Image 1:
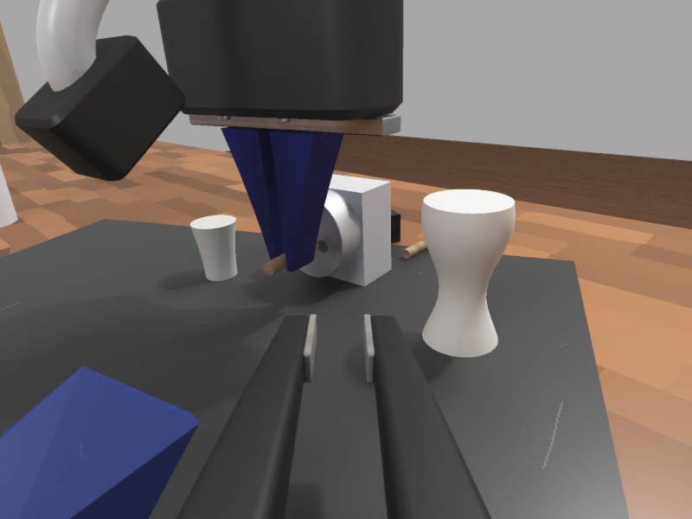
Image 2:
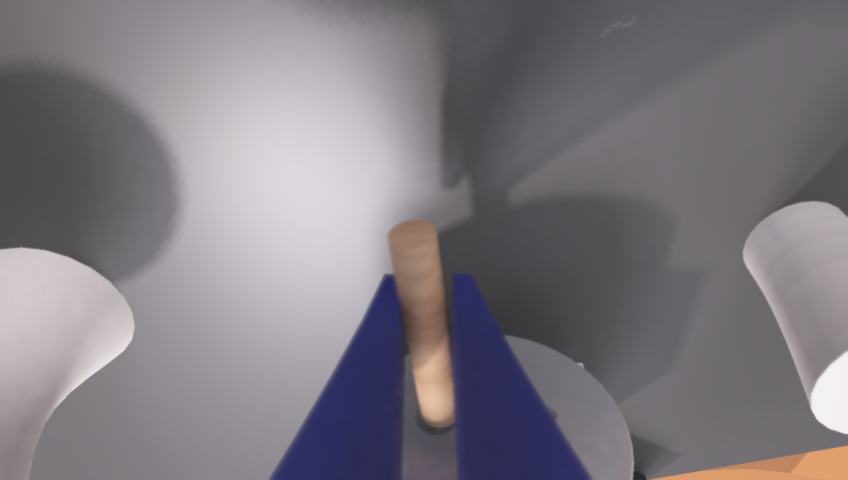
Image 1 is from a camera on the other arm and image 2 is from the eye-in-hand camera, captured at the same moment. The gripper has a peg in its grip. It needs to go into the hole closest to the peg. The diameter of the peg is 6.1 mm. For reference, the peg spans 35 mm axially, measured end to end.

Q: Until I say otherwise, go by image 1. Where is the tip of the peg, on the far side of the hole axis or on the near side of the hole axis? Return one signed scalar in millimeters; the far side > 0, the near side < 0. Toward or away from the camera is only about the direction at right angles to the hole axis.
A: -1.0
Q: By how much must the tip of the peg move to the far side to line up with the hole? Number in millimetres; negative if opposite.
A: 1.0
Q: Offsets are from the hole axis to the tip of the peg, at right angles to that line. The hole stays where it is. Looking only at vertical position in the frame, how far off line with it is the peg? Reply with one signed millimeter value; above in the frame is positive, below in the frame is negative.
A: +3.0 mm
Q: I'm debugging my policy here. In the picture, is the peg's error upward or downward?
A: Upward
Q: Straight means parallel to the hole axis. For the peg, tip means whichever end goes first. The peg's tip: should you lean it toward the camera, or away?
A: toward
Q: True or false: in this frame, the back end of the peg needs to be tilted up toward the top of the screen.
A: True
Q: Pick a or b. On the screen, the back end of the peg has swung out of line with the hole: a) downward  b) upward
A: a
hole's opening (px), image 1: (322, 246)
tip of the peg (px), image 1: (313, 243)
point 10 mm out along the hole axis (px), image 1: (309, 252)
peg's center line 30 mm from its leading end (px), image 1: (274, 265)
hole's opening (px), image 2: (436, 416)
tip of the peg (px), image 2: (440, 410)
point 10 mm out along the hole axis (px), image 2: (436, 376)
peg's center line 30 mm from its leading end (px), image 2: (416, 263)
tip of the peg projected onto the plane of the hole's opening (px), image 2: (440, 432)
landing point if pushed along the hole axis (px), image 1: (321, 240)
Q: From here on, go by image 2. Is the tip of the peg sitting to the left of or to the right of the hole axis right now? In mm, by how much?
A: right, 0.7 mm
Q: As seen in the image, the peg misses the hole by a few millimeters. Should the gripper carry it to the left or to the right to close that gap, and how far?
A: To the left, 0.7 mm
